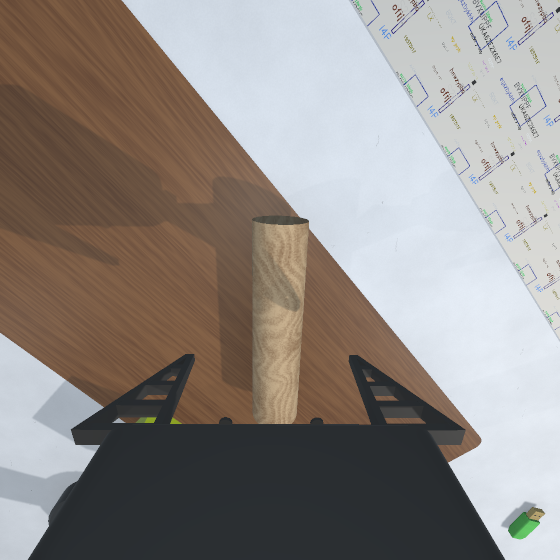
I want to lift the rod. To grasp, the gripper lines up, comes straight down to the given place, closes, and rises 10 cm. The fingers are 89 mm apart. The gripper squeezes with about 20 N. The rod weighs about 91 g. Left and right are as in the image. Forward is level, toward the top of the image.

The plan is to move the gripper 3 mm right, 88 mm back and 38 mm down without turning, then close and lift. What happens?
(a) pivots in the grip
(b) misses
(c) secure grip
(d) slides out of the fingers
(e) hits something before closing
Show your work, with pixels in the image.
Open fingertips: (221, 420) and (332, 420)
Their height above the table: 21 mm
Way in: clear.
Between the pads: nothing. They close 4 mm to the side of it.
Answer: b
